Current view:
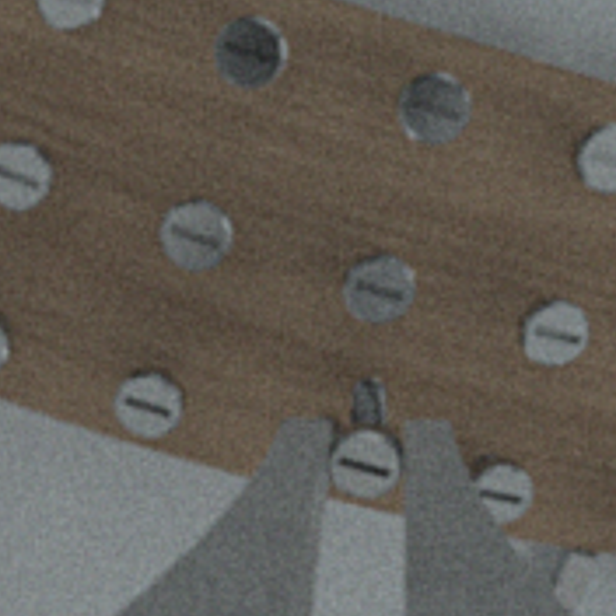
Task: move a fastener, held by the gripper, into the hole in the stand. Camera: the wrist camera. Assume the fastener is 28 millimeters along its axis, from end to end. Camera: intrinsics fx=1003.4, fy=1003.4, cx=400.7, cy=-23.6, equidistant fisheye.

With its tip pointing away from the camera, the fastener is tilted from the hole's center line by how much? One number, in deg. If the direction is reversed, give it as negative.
-3
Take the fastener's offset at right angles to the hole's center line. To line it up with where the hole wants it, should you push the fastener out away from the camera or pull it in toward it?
Push out
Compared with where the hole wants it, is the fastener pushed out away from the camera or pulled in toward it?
Pulled in
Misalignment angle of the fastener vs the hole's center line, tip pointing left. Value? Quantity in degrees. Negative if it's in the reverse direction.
-6
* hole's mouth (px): (325, 431)
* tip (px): (370, 393)
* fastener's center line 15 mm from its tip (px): (367, 430)
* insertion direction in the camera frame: [-0.09, 0.07, 0.99]
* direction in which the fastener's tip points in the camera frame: [0.00, 0.00, 1.00]
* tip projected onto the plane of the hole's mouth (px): (370, 392)
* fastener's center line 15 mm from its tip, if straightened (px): (376, 424)
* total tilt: 7 deg
